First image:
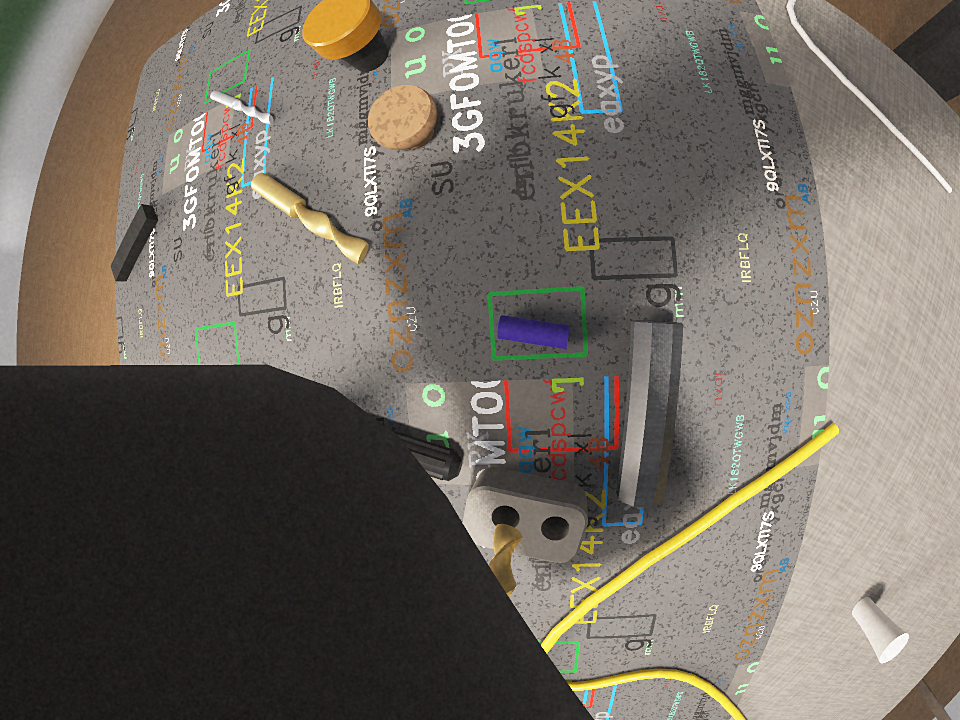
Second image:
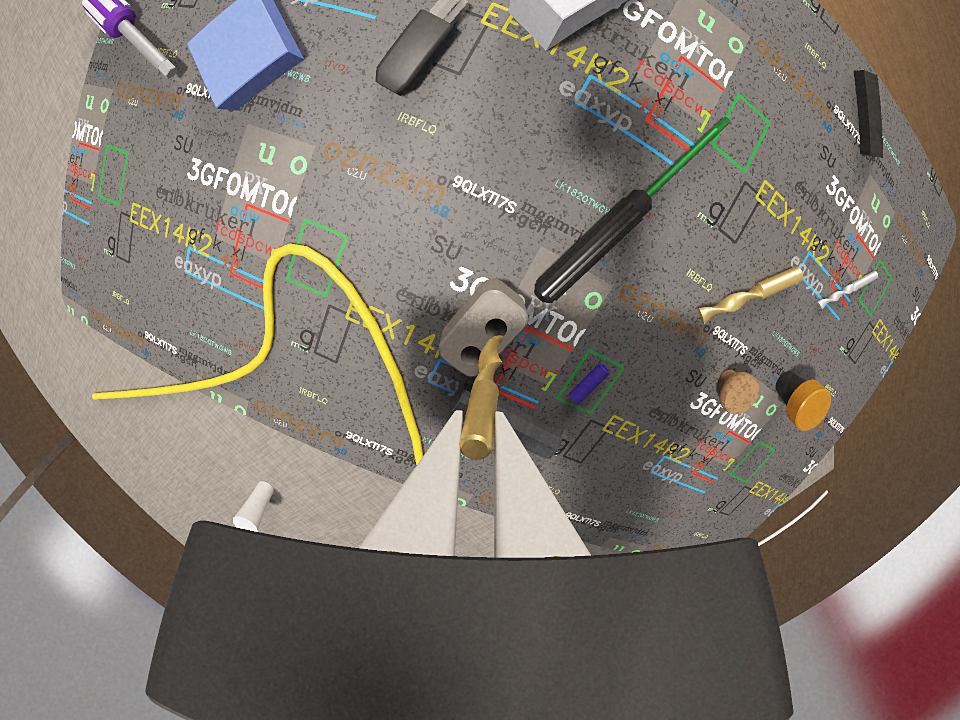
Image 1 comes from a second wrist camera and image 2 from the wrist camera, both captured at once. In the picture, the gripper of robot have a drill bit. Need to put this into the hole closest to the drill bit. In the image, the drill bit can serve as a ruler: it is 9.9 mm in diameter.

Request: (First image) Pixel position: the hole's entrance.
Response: x=505, y=518
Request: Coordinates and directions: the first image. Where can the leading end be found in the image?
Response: x=509, y=530
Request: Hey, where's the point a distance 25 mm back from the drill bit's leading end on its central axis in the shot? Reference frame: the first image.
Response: x=500, y=577
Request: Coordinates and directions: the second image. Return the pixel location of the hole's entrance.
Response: x=496, y=328
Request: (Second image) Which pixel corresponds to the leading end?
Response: x=493, y=341
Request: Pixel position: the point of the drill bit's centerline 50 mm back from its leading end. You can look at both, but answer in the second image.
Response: x=483, y=401
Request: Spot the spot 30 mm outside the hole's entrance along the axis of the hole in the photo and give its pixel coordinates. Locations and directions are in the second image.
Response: x=497, y=357
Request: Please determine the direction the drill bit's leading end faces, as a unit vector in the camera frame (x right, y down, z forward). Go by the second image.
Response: [0.11, -0.47, 0.88]
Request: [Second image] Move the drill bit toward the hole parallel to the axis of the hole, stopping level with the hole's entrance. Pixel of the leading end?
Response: x=493, y=333
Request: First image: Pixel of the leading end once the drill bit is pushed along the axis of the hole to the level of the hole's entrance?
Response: x=512, y=518
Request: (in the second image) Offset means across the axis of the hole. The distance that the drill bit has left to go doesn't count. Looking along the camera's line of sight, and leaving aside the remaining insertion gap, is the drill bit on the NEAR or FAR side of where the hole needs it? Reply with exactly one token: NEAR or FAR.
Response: FAR
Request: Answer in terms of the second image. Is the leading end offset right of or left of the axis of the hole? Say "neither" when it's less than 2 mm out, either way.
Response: neither
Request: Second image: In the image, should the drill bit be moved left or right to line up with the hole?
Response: Right
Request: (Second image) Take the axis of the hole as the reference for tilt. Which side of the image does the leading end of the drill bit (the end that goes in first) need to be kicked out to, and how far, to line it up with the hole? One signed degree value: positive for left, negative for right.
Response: 5.1°
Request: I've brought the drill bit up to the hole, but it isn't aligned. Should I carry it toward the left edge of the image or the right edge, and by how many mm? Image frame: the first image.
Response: The left edge, 2.6 mm
